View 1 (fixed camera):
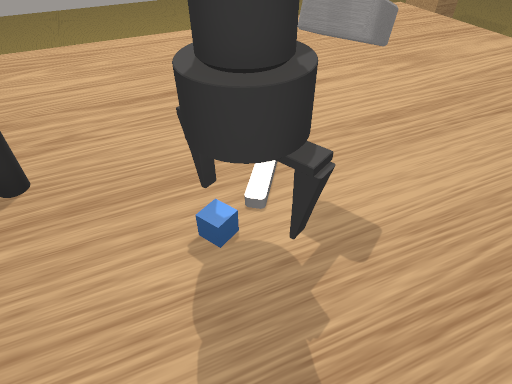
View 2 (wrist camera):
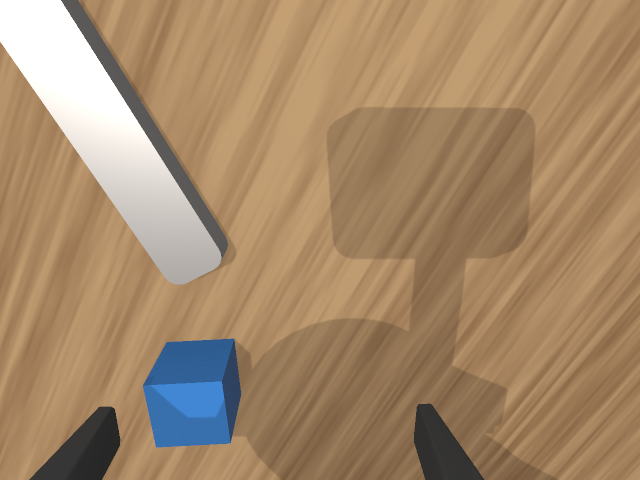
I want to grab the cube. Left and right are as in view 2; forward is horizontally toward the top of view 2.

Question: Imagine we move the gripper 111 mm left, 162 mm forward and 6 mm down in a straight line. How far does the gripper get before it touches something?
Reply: All the way
